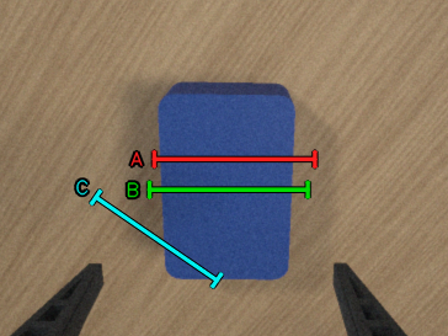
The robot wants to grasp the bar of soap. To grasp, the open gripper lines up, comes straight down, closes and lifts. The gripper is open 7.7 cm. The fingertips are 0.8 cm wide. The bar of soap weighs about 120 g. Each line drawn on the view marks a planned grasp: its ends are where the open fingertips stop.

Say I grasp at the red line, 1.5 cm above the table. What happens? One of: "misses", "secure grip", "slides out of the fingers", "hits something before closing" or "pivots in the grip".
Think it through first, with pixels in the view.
Open fingertips: (154, 159) and (314, 159)
Way in: clear.
The fingers overlap it by 1.2 cm from their tips.
Width at the pads: 5.9 cm
Once gripped, the pads press on it head-on.
Weight: about 120 g
Center of mass: (228, 181), 1.2 cm horizontally from the middle of where it's gripped
The pads can hold that.
Answer: secure grip
